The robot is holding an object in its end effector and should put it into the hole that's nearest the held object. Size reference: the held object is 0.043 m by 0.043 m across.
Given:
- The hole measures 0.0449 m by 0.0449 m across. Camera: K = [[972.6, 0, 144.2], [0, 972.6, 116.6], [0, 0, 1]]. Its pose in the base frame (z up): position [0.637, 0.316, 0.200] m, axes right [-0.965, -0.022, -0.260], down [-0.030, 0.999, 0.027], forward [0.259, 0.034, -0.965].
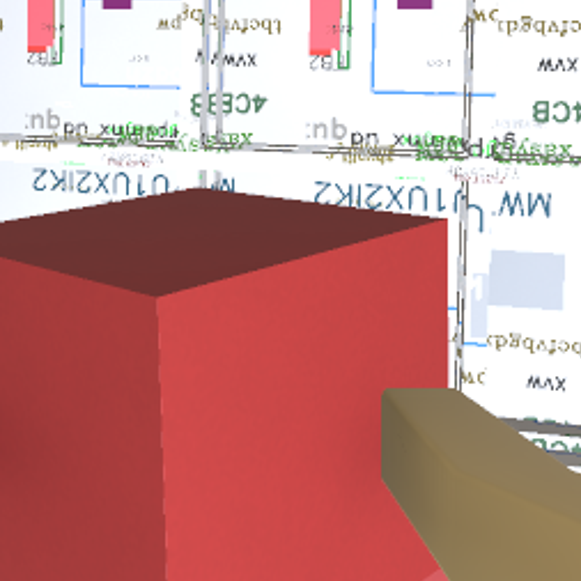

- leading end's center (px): (310, 353)
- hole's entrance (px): (325, 307)
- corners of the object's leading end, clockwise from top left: (196, 187), (447, 218), (451, 560), (205, 457)
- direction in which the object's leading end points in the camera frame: [0.75, -0.08, 0.66]

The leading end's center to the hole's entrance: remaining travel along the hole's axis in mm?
Hard to tell from nearly end-on: about 18 to 36 mm. A side view would help.
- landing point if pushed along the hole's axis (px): (327, 306)

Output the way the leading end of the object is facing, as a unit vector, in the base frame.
[-0.55, -0.07, -0.83]

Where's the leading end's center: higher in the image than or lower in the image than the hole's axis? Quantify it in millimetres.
0 mm

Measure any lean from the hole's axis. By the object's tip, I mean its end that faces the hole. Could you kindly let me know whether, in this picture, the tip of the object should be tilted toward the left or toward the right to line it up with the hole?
The tip should be tilted toward the left.

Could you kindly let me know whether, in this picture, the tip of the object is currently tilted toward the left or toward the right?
The tip is tilted toward the right.

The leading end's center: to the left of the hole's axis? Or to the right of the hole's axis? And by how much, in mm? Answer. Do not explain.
0 mm

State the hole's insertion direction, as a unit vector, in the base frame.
[0.00, 0.00, -1.00]

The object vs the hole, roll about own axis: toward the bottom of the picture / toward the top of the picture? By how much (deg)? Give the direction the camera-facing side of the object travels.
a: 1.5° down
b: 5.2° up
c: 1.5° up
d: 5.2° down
c

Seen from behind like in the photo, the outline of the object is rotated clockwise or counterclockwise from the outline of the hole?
counterclockwise

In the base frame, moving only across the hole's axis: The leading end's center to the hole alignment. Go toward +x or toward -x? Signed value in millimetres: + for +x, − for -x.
0

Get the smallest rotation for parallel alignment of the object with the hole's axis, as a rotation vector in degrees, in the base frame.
[4, -33, 0]

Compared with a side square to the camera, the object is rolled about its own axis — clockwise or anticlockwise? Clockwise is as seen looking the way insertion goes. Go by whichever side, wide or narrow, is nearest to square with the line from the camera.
clockwise

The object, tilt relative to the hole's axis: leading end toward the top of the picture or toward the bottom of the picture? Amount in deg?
up, 3.4°
